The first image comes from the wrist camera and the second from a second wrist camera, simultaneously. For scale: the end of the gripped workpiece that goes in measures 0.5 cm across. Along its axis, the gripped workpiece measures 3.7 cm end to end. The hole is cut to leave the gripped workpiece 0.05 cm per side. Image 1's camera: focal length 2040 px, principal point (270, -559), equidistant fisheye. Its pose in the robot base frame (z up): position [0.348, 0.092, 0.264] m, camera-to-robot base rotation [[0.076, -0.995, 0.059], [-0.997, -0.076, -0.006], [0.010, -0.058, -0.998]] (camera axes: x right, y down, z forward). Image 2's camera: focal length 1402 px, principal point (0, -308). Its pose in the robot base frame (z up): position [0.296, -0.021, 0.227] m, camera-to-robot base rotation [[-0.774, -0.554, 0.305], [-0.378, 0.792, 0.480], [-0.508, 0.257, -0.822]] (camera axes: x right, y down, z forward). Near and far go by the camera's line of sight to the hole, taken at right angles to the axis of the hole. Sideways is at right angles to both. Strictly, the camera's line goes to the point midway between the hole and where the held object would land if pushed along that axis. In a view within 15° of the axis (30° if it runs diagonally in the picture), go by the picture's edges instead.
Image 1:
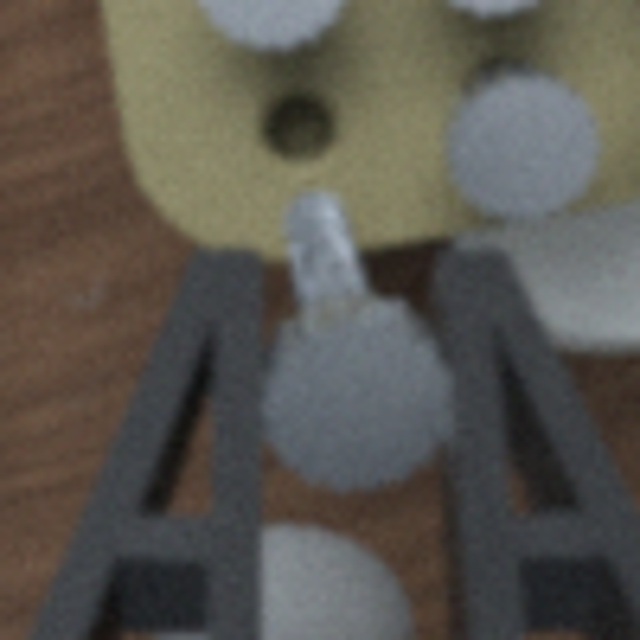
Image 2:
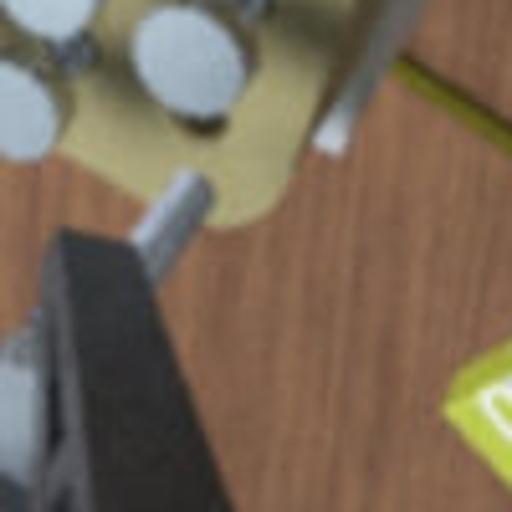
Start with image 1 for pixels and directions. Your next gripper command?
Swing the gripped workpiece's back end 2 deg to the left, pivoting on its tip. Move the gripped workpiece 0.6 mm to the left and 4.1 mm toward the viewer. Then guide it straight in.
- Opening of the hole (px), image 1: (300, 133)
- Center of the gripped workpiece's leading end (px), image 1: (315, 219)
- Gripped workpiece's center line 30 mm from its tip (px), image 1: (347, 362)
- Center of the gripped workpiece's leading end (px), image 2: (195, 190)
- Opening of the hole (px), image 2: (201, 119)
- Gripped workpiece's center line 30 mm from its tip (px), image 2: (65, 370)
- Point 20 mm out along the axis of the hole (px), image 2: (124, 220)
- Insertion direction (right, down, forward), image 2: [0.51, -0.26, 0.82]
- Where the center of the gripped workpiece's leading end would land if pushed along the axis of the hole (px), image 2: (235, 135)
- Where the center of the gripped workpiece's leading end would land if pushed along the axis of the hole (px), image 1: (311, 177)
